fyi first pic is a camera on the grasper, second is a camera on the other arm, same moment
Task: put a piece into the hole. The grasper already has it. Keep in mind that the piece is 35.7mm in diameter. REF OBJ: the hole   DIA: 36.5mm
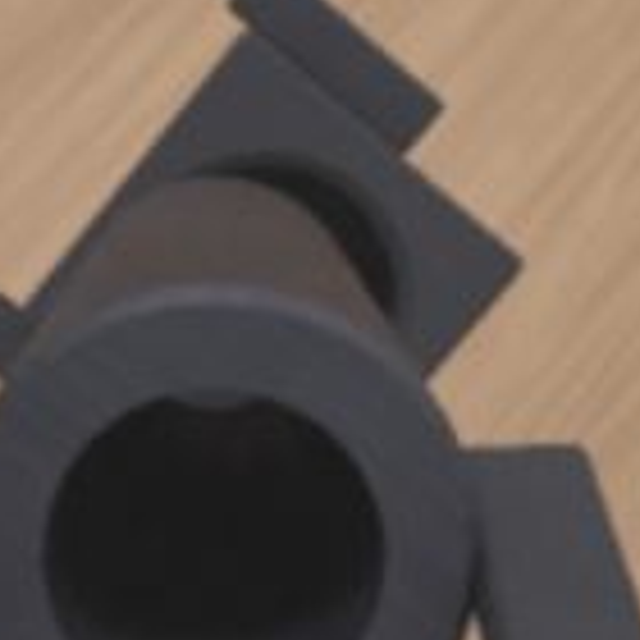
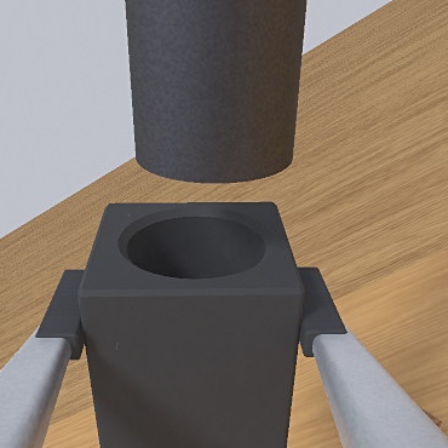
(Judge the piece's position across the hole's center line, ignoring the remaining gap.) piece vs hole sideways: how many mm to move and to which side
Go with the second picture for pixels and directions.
4.4 mm, left
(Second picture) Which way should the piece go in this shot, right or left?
It should go left.
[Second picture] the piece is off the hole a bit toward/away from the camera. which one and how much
toward, 5.4 mm
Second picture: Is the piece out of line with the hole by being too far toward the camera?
Yes
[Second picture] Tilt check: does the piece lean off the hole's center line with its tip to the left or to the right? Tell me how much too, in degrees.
0.0 degrees
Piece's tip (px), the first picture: (216, 320)
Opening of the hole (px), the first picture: (266, 300)
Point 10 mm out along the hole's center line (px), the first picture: (268, 308)
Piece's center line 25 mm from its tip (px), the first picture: (215, 347)
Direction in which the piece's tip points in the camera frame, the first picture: [-0.02, -0.23, 0.97]
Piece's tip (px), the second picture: (214, 154)
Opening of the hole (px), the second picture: (196, 238)
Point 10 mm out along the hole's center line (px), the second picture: (195, 203)
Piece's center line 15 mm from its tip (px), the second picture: (214, 86)
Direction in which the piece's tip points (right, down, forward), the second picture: [0.00, 0.85, 0.53]
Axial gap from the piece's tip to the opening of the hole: 24.2 mm
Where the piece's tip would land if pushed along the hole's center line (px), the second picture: (213, 248)
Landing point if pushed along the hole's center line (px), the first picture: (216, 298)
